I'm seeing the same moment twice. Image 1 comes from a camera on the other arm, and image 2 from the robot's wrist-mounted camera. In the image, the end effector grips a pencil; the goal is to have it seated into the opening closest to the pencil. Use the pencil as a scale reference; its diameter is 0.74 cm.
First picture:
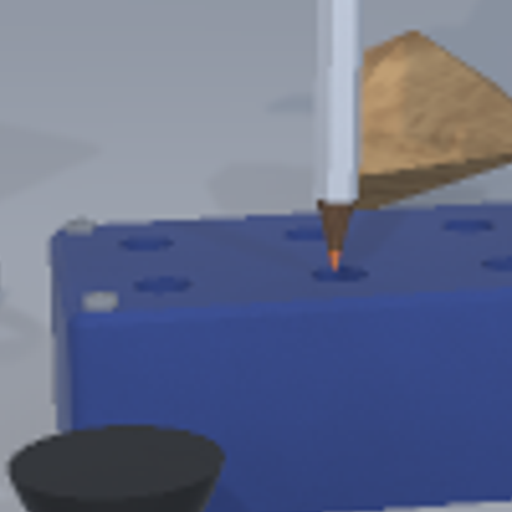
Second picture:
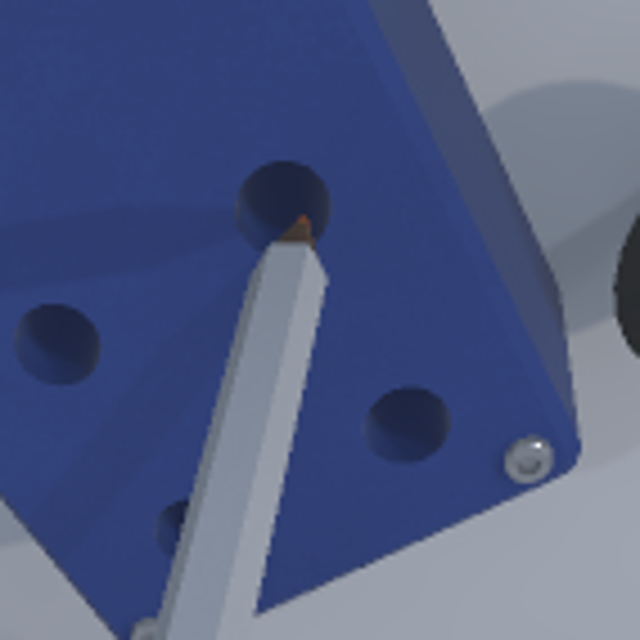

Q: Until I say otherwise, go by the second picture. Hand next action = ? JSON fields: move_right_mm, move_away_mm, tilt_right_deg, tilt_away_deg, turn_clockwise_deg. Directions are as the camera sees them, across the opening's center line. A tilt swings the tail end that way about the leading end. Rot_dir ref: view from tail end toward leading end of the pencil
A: {"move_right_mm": -2.1, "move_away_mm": -0.1, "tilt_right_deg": 6, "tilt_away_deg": 0, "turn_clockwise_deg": 0}
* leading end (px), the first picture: [334, 268]
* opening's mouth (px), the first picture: [339, 274]
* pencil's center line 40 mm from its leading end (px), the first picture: [340, 19]
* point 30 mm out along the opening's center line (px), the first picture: [337, 91]
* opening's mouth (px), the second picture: [282, 210]
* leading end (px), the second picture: [303, 219]
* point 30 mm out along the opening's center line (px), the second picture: [271, 375]
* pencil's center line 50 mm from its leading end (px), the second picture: [230, 518]
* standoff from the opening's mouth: 1.6 mm
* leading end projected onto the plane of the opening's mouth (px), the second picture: [303, 211]
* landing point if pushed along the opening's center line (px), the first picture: [334, 277]
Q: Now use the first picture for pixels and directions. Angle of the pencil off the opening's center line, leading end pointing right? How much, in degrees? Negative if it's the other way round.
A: -2
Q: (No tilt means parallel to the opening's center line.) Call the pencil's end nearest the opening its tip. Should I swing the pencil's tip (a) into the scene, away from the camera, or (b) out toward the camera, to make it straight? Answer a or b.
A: a
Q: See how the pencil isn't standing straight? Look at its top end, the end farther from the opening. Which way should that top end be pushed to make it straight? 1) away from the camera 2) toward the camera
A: 2
